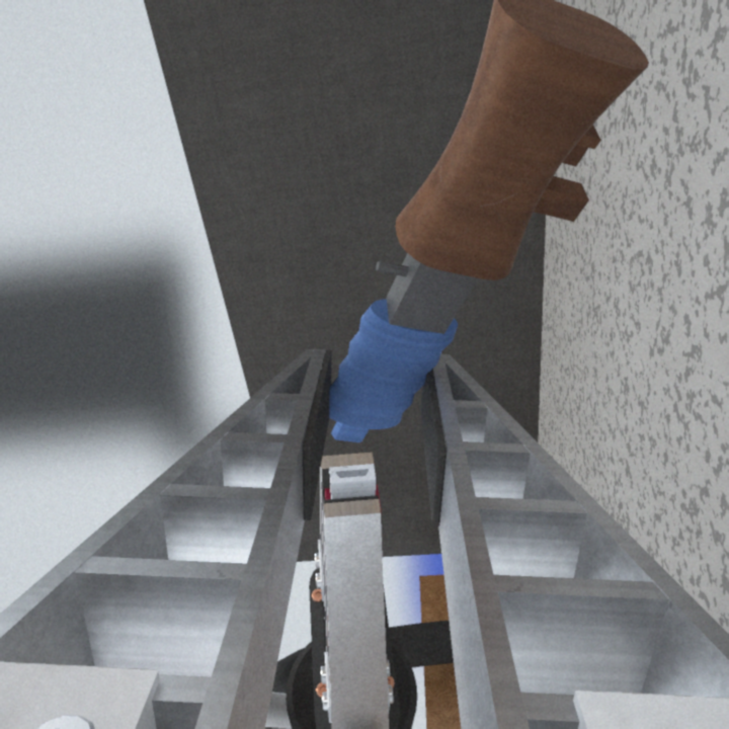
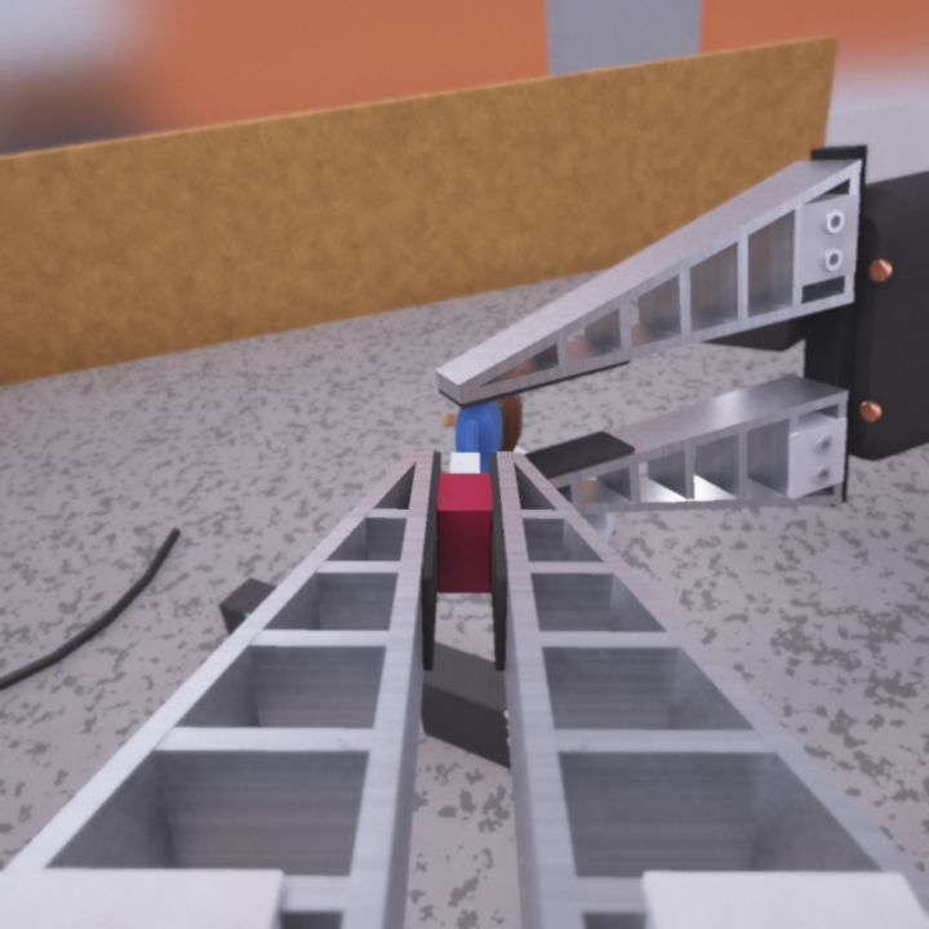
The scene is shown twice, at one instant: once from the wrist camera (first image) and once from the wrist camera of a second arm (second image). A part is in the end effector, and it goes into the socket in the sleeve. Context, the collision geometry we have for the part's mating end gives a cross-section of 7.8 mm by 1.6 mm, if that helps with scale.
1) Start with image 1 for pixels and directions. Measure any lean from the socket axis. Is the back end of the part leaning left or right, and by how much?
Right, 17.0°
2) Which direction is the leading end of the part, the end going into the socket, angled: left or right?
left
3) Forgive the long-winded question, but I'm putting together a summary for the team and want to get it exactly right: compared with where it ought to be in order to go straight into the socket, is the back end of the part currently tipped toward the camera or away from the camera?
Toward
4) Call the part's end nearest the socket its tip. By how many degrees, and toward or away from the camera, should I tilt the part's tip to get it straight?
4.8 degrees, toward the camera.
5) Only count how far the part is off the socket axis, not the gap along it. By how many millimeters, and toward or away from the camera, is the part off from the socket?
0.9 mm toward the camera.
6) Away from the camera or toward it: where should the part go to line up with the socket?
Away from it
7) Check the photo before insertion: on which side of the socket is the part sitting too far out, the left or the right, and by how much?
The left, 1.0 mm
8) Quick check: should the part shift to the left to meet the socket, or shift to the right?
It should shift to the right.
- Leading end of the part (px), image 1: (347, 438)
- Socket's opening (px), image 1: (352, 473)
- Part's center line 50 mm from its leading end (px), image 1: (434, 280)
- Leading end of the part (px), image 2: (469, 443)
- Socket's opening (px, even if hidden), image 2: (464, 482)
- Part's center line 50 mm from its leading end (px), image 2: (489, 425)
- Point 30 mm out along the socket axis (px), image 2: (465, 421)
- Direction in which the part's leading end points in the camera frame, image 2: [-0.10, 0.13, -0.99]
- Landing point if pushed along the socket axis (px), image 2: (469, 476)
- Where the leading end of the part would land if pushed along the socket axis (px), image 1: (348, 476)
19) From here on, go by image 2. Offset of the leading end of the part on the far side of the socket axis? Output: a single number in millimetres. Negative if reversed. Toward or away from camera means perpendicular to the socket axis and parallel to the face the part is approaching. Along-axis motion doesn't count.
-1.1
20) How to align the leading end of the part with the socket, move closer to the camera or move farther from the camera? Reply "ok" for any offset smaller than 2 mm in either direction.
ok
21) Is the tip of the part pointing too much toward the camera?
Yes
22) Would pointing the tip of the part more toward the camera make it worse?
Yes
